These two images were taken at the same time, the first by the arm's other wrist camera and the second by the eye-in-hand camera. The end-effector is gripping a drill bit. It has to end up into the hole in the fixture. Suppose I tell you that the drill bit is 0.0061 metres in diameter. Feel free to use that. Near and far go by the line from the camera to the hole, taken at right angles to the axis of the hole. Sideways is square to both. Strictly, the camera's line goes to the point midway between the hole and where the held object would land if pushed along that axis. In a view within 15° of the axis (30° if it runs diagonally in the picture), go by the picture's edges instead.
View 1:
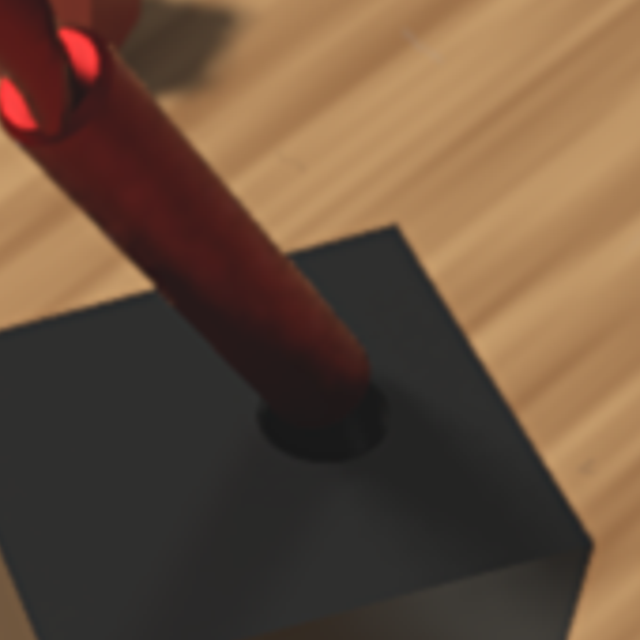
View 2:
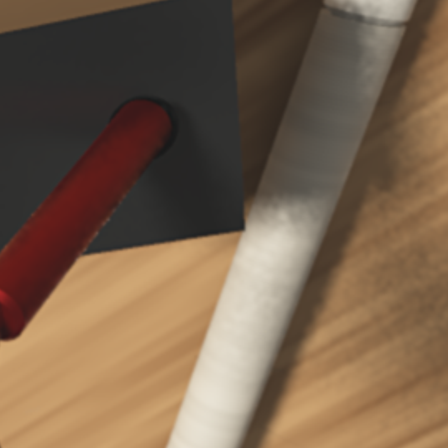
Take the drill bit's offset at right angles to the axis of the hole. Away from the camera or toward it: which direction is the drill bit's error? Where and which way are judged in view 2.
Toward the camera.
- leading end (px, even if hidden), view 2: [145, 122]
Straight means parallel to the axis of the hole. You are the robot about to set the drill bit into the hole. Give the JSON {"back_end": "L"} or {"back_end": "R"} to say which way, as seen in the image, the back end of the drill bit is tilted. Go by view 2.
{"back_end": "L"}
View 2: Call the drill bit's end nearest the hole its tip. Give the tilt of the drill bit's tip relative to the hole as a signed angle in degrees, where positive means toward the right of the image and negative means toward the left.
+31°
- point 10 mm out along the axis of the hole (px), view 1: [339, 289]
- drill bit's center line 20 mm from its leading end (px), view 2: [70, 217]
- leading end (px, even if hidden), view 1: [322, 384]
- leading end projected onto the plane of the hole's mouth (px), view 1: [320, 401]
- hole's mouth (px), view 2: [142, 129]
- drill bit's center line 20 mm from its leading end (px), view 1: [191, 238]
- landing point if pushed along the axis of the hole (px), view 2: [144, 119]
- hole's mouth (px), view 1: [323, 414]
